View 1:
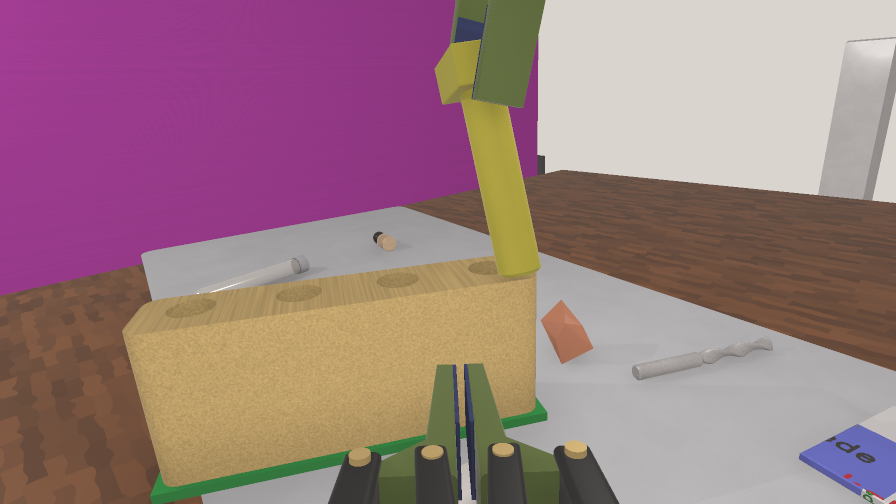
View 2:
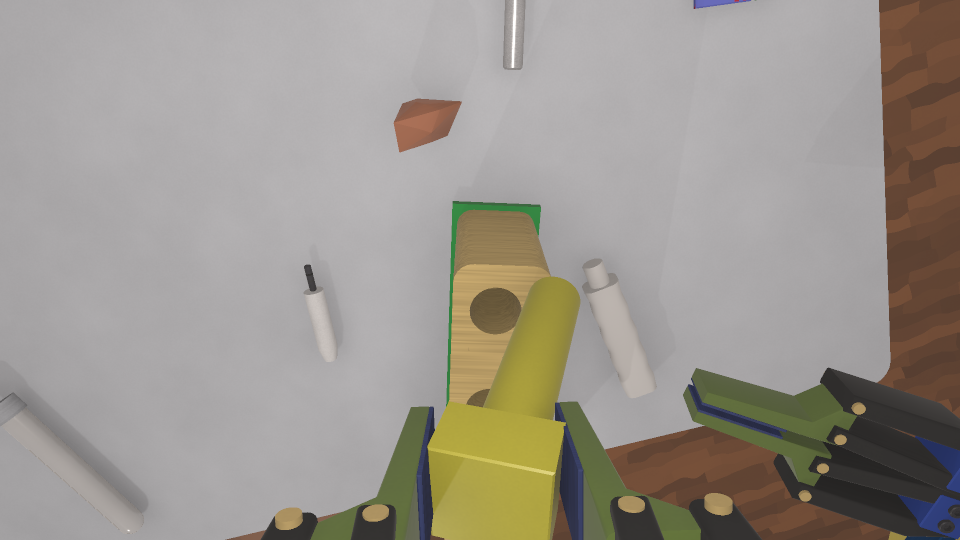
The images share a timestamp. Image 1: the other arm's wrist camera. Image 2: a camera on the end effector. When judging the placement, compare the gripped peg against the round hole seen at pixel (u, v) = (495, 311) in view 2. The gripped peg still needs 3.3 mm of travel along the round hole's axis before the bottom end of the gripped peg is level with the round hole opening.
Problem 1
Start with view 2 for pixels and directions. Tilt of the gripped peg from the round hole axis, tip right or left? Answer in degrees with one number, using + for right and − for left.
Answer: 17
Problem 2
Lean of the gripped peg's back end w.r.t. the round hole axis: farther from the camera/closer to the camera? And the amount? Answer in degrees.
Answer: farther, 2°
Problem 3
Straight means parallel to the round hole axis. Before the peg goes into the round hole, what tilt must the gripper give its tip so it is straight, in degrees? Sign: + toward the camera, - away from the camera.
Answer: -2°
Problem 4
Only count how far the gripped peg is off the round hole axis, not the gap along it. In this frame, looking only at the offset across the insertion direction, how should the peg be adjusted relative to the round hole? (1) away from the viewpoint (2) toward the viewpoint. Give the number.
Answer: 1
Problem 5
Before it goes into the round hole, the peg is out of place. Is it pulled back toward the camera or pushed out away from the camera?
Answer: Pulled back
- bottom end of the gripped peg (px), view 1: (520, 273)
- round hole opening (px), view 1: (488, 267)
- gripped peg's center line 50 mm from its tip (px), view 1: (497, 165)
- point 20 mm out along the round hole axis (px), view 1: (487, 228)
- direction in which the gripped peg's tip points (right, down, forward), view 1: [0.22, 0.97, 0.07]
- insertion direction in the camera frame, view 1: [0.05, 0.95, 0.31]
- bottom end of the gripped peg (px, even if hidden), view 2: (554, 297)
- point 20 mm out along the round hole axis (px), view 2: (497, 336)
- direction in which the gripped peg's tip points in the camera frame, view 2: [0.26, -0.45, 0.86]
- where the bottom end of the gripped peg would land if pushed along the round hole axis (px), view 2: (553, 294)
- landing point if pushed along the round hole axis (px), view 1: (520, 280)
